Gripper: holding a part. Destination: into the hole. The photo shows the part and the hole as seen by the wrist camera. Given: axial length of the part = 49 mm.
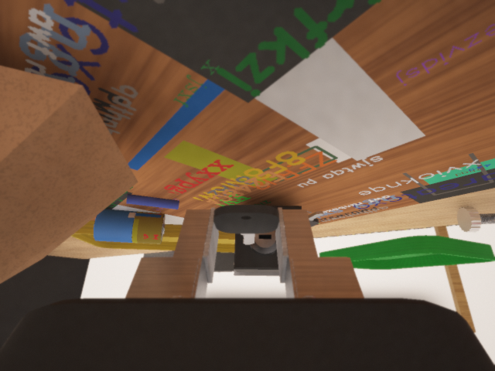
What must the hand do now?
Swing the part's back end 5° toward the bottom of the picture, pivoting on its tip. Move the part 10.1 mm to the right and 6.0 mm toward the top of the picture. Then slide it straight in.
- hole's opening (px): [265, 236]
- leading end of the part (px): [247, 242]
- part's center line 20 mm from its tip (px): [247, 231]
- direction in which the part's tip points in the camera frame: [0.00, 0.46, 0.89]
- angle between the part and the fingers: 65°
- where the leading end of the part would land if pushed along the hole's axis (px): [248, 246]
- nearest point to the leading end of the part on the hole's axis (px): [265, 231]
